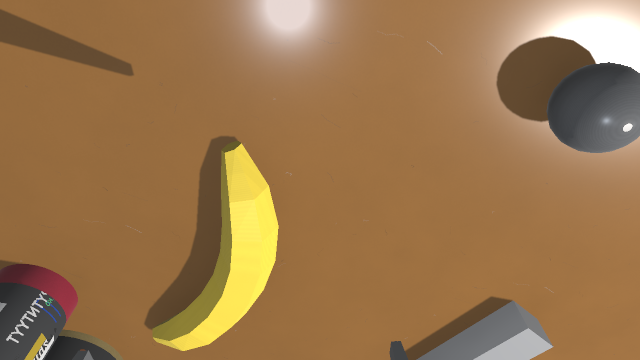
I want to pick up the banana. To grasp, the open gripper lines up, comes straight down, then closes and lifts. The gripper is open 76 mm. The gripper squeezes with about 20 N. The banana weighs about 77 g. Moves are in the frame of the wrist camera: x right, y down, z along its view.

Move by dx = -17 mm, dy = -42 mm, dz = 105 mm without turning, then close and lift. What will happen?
It's held firmly, and lifts cleanly.

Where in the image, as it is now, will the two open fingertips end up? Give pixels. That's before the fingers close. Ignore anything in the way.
(173, 184) and (321, 181)

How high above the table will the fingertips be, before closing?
6 mm
